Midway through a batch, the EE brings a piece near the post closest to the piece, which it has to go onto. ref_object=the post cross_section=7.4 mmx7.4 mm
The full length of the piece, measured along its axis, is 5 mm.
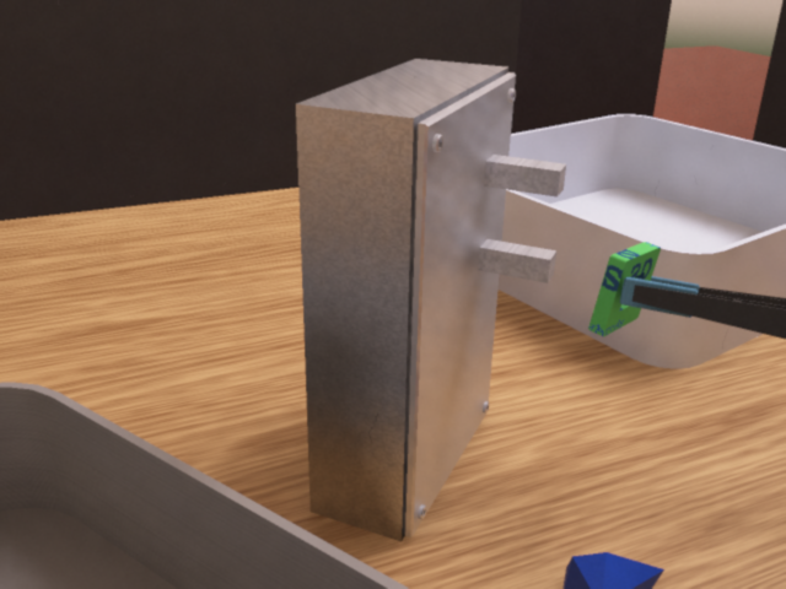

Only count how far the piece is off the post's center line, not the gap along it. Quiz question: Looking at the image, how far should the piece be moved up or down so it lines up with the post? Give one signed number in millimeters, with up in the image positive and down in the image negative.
+1.7 mm
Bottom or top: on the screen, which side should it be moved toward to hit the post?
top
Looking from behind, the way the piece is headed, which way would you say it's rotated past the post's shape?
Clockwise.
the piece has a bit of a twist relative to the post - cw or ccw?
cw
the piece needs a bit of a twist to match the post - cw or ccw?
ccw
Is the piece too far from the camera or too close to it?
Too far from the camera, by 7.6 mm.
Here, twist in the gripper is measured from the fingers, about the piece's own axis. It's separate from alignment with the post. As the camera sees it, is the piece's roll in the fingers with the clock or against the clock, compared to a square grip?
against the clock
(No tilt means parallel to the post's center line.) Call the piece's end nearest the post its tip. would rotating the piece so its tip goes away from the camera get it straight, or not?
no
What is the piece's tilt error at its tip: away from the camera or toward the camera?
The tip is off by 14° away from the camera.
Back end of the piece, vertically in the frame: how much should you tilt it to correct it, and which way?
12°, up
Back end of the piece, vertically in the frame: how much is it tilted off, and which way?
12°, down
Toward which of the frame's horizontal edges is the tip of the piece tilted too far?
Toward the top edge
